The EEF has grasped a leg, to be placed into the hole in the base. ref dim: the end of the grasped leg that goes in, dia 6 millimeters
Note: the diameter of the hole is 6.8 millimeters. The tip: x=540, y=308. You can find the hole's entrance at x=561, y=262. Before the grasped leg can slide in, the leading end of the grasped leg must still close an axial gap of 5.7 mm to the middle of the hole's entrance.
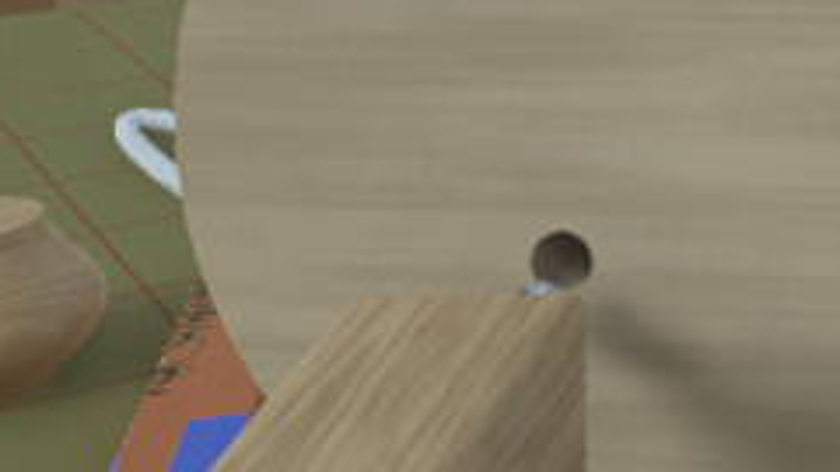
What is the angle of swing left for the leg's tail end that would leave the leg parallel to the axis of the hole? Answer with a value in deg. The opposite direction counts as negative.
4
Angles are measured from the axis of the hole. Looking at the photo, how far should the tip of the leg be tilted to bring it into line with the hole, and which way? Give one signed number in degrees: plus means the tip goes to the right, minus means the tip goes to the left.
4°
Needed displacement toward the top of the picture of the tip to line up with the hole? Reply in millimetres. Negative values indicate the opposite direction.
2.7
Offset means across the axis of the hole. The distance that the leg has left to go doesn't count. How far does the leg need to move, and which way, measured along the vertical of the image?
2.7 mm toward the top
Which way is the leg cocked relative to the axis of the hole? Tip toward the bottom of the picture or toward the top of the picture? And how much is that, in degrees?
0 degrees
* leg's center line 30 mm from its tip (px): x=439, y=447
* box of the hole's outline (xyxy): [530, 230, 592, 293]
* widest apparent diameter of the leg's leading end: 57 px
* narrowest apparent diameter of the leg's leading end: 55 px
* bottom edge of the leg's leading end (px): x=540, y=336
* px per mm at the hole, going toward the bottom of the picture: 9.3
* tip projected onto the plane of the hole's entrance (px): x=559, y=287
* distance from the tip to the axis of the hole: 2.7 mm
